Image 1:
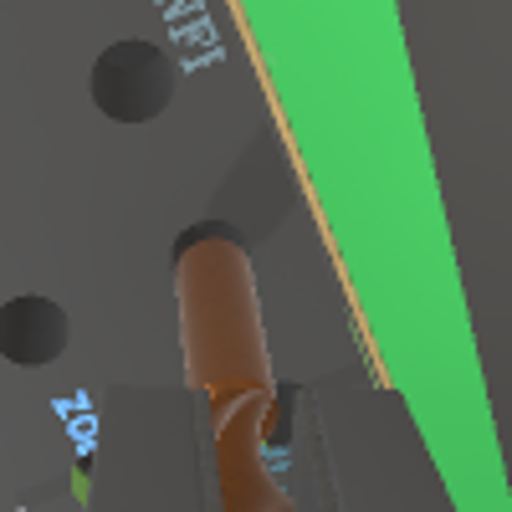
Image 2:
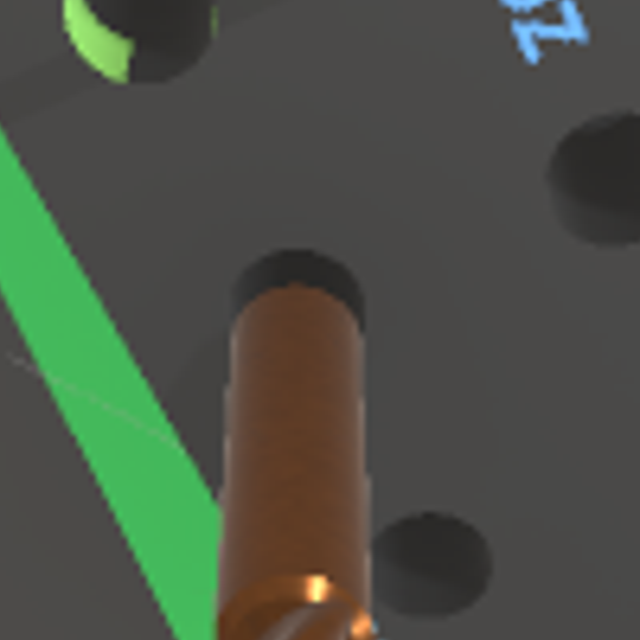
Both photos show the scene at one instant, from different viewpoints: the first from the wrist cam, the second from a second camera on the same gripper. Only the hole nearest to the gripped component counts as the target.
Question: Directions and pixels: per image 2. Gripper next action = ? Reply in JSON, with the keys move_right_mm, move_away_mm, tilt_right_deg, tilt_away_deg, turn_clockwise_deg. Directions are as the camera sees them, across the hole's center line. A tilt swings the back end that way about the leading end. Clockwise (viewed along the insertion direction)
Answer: {"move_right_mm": 0.0, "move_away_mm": 0.0, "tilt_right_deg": 0, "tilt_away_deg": 0, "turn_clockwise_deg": 0}
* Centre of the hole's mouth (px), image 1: (210, 257)
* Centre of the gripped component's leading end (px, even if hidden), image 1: (212, 270)
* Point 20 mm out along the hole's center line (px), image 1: (225, 352)
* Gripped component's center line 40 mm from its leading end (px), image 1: (245, 490)
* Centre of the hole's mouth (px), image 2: (296, 312)
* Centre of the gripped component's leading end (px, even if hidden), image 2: (296, 337)
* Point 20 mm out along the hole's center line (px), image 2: (294, 503)
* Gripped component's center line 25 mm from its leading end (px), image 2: (293, 597)
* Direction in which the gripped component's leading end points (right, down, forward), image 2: [0.00, -0.56, 0.83]
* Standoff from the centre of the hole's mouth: 3 mm
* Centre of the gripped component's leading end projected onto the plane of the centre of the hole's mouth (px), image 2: (296, 313)
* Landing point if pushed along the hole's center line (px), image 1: (210, 257)
